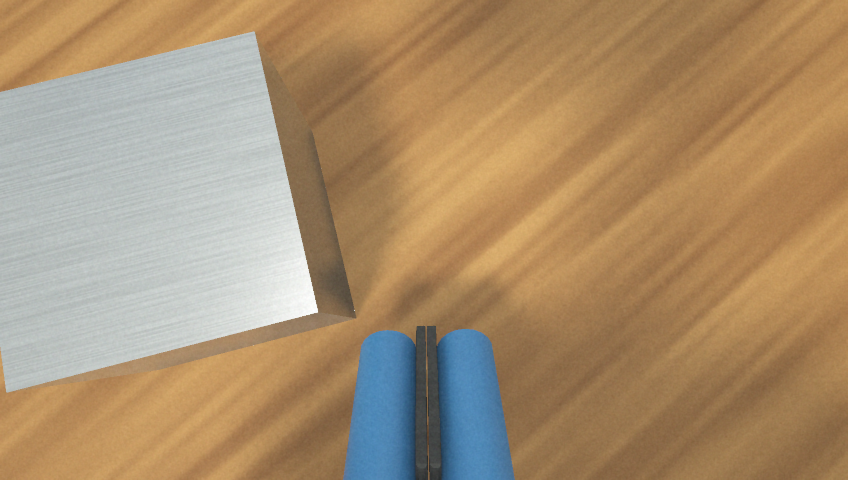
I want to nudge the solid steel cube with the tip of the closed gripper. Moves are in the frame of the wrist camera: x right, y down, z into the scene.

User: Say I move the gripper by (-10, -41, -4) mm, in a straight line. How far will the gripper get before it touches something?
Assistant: About 12 mm
